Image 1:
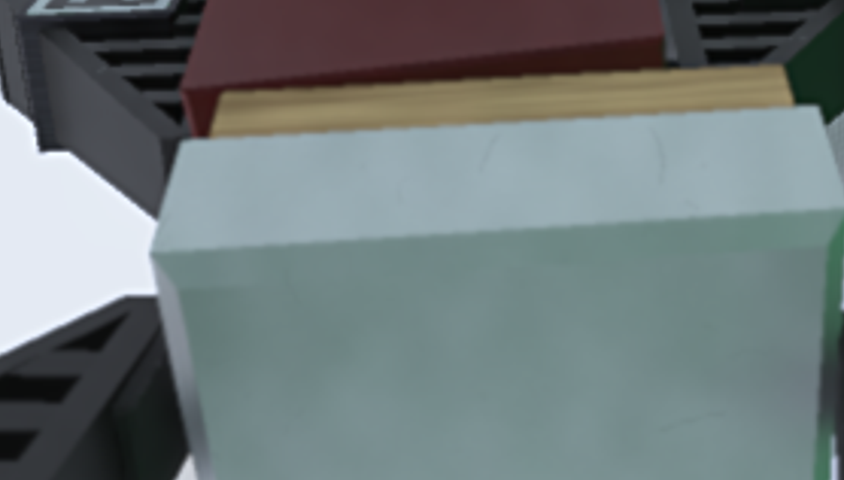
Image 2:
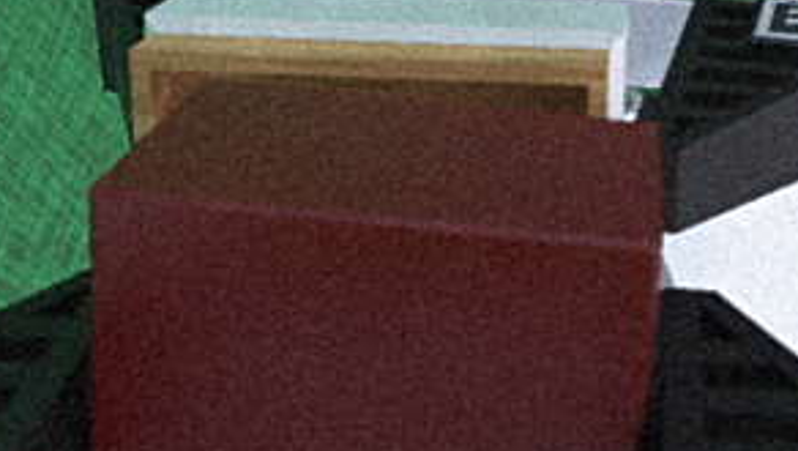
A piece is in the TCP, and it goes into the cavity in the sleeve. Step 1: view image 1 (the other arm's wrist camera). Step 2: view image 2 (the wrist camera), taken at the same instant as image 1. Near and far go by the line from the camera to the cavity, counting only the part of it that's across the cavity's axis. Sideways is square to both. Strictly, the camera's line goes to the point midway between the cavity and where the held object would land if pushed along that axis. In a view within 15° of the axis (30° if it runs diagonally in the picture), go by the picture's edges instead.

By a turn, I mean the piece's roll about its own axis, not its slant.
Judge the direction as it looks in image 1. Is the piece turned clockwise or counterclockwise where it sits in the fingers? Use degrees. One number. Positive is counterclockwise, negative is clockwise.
4
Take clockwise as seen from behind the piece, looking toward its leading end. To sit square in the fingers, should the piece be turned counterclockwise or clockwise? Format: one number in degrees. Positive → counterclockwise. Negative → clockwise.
4
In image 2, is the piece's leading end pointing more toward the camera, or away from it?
away
